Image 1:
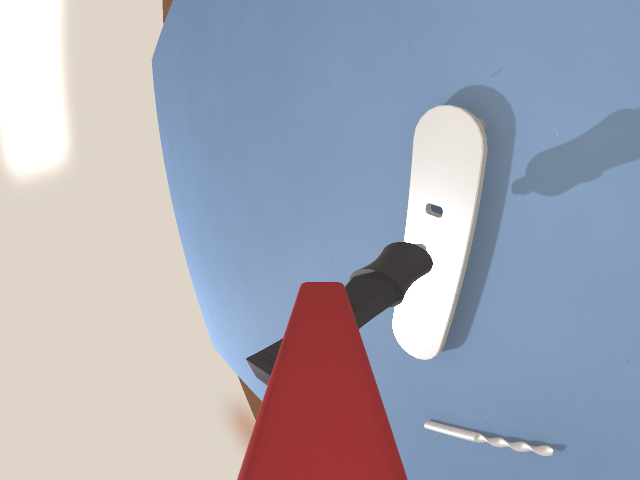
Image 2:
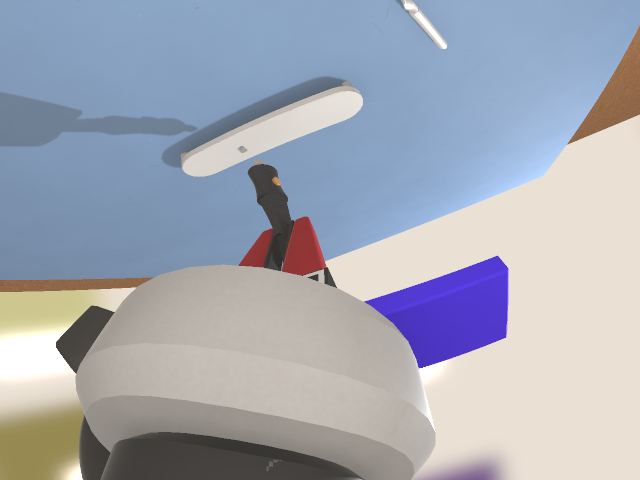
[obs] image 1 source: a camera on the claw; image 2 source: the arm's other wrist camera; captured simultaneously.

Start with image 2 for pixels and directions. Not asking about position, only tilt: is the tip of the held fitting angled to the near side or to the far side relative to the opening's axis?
Far side

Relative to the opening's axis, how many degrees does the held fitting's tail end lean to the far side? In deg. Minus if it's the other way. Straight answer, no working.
-10

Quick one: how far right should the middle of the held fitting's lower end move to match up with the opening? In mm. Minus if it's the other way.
-7.1

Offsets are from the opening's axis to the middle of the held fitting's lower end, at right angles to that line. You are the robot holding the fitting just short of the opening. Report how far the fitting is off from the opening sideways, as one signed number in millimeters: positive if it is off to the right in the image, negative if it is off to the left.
+7.1 mm

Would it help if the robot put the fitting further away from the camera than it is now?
Yes

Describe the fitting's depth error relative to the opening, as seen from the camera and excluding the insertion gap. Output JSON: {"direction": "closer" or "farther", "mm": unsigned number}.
{"direction": "closer", "mm": 6.7}

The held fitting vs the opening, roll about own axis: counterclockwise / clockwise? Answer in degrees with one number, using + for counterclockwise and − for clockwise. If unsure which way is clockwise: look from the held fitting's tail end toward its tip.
18

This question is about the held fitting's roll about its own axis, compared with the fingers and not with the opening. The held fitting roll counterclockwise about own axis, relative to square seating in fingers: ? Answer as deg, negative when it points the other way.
18

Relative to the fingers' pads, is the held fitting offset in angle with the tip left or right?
Left

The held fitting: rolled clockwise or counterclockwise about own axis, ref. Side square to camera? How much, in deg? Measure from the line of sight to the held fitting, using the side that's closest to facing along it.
Hard to tell from this view: somewhere between 16 degrees counterclockwise and 50 degrees counterclockwise. I'd look again from closer, or from another side.

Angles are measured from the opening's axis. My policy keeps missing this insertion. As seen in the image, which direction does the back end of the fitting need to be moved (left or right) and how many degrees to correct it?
Left, 5 degrees

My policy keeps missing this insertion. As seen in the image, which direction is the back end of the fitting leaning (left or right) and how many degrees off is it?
Right, 5 degrees
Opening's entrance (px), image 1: [434, 210]
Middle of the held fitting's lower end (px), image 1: [417, 248]
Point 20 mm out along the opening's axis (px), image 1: [399, 223]
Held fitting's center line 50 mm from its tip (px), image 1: [305, 348]
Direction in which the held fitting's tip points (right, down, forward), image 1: [0.68, -0.43, 0.59]
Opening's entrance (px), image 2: [242, 149]
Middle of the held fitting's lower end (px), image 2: [259, 162]
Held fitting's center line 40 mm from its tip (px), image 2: [284, 229]
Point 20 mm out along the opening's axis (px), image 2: [249, 181]
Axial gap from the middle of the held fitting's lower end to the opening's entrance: 13.8 mm
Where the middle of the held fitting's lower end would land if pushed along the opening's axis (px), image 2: [253, 140]
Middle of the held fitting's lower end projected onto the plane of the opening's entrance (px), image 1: [439, 237]
